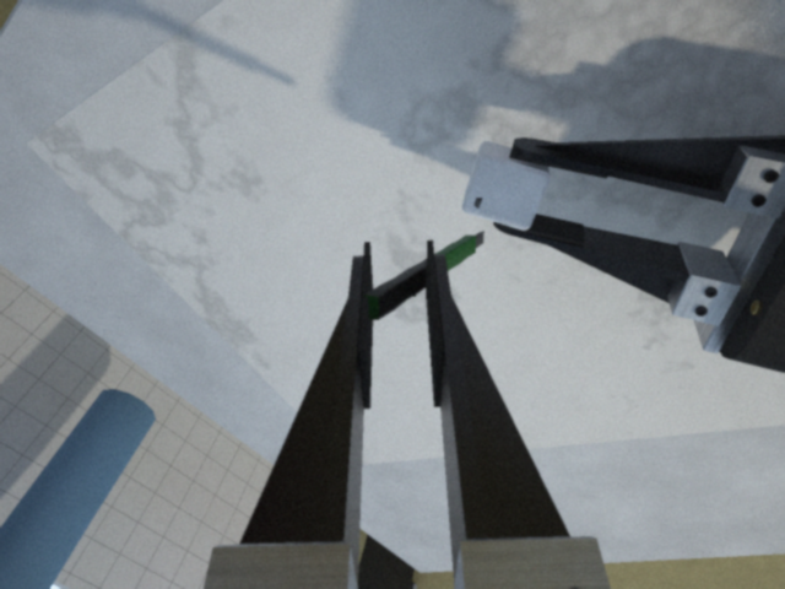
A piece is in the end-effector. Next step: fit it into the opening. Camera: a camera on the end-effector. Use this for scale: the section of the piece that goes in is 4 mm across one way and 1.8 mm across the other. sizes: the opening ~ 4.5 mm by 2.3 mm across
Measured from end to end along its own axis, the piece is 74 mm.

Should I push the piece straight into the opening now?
Not yet. Swing the piece's tail end 16° right and 13° away from the camera, pivoting on its leading end. Turn it 20° clockwise, as seen from its tail end. Move the piece 3 mm left and 1 mm away from the camera. Then push it straight in.
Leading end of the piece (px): [481, 236]
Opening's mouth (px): [477, 202]
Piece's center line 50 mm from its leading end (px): [419, 276]
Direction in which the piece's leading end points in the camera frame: [0.42, -0.29, 0.86]
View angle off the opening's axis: 23°
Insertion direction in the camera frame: [0.17, -0.53, 0.83]
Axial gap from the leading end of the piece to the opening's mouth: 29 mm
